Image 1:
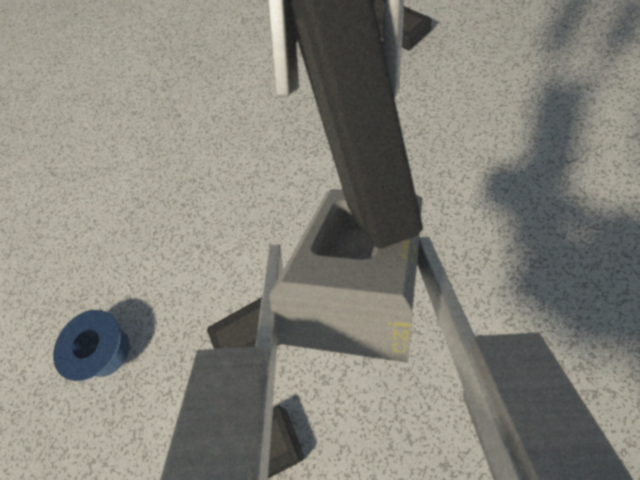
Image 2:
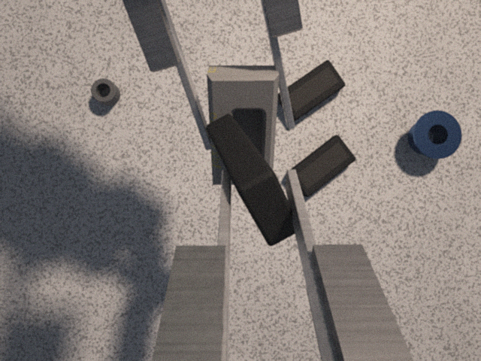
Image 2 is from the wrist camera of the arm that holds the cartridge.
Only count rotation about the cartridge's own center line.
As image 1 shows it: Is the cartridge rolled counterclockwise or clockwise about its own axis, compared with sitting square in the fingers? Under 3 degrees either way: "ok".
counterclockwise

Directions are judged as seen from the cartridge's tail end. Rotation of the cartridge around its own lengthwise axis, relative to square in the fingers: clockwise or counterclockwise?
counterclockwise
